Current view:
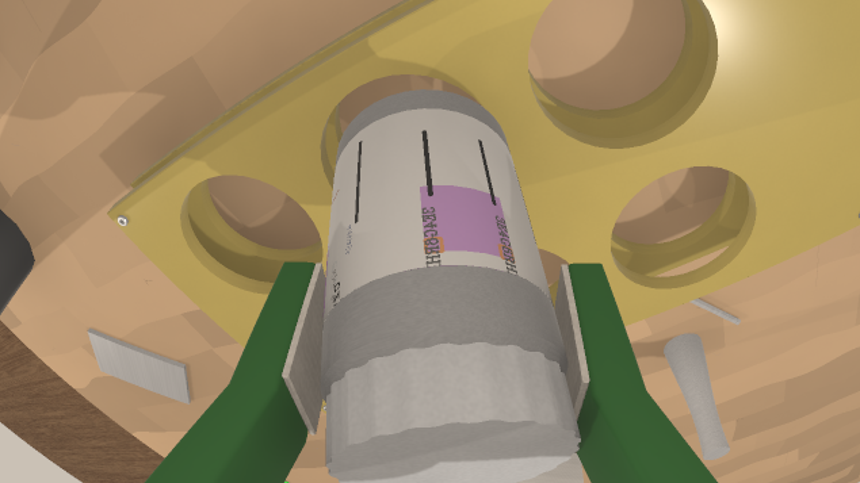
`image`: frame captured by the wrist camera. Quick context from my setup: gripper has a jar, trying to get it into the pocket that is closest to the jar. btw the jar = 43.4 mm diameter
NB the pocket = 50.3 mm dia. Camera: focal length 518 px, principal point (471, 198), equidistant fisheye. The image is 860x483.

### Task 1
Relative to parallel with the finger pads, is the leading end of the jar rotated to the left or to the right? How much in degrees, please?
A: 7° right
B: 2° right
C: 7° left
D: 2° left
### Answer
C
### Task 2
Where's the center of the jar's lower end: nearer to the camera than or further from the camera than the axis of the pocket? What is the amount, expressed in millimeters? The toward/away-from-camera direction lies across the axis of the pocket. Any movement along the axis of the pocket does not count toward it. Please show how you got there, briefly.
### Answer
Leading end at (422, 158), pocket at (410, 160)
Gap along the axis ≈ 6.5 mm
Pushed straight in, it lands at (424, 145)
Its miss has a component of 17.4 px nearer to the camera
Scale that way ≈ 3.19 px/mm
Offset = 17.4 / 3.19 = 5.5 mm
Final answer: nearer, 5.5 mm
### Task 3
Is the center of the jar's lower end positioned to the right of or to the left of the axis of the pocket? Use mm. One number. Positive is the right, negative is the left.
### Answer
+2.9
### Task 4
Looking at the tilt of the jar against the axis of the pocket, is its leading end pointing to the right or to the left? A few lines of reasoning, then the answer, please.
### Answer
Leading end at (422, 158)
50 mm back along its center line: (439, 326)
If it were straight, that would be at (401, 304)
The difference has a component of 41.6 px to the right
At about 5.45 px/mm, that's 41.6 / 5.45 = 7.6 mm
Its rear end leans asin(7.6 / 50) = 9° that way, so its leading end points to the left
Final answer: left
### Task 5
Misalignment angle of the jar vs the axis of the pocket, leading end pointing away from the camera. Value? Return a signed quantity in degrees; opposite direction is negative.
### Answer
-7
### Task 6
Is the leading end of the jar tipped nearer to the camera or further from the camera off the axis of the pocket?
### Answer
nearer
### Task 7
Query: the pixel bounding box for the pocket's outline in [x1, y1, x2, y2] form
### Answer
[320, 75, 503, 232]
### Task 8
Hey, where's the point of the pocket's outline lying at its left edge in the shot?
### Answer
(320, 145)
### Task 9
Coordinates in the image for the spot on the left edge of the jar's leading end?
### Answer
(345, 152)
